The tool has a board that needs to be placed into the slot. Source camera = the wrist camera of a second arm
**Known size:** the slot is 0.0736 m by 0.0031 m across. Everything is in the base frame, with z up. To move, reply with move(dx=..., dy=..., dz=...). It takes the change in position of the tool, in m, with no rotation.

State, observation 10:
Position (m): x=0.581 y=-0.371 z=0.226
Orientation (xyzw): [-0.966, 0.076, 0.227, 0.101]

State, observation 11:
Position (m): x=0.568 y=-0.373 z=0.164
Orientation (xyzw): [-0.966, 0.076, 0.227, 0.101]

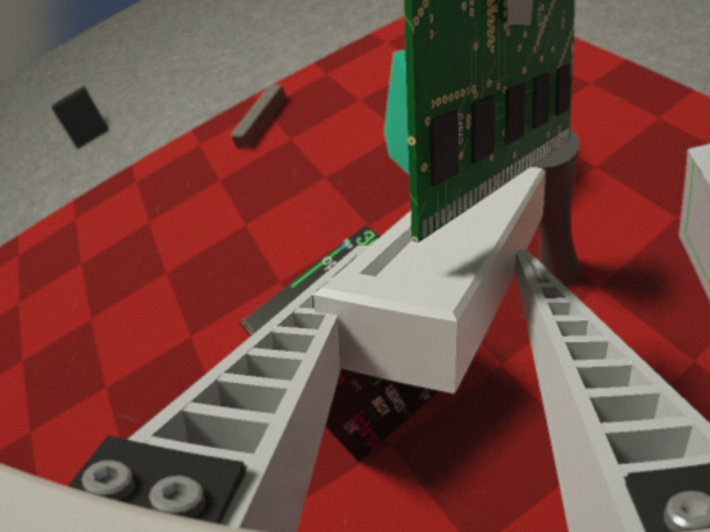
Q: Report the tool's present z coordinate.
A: 0.164
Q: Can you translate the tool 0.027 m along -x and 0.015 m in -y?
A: move(dx=-0.027, dy=-0.015, dz=0.000)
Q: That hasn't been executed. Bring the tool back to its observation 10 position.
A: move(dx=0.013, dy=0.002, dz=0.062)
